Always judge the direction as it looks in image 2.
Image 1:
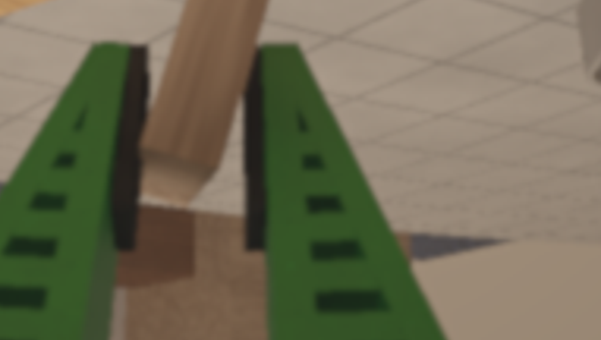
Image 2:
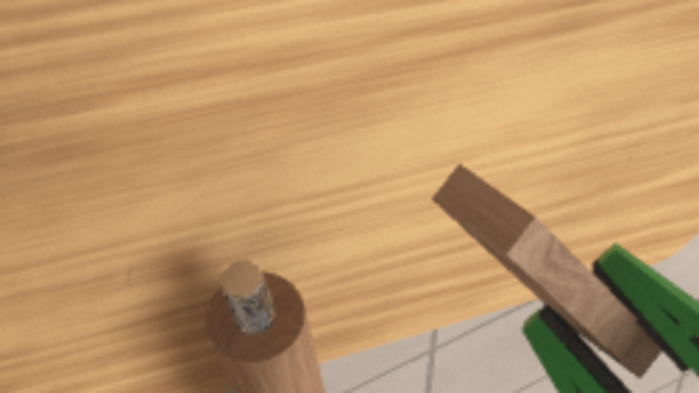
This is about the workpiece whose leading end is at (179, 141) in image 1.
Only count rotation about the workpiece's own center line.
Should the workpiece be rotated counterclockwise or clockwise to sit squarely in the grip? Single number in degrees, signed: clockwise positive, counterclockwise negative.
16
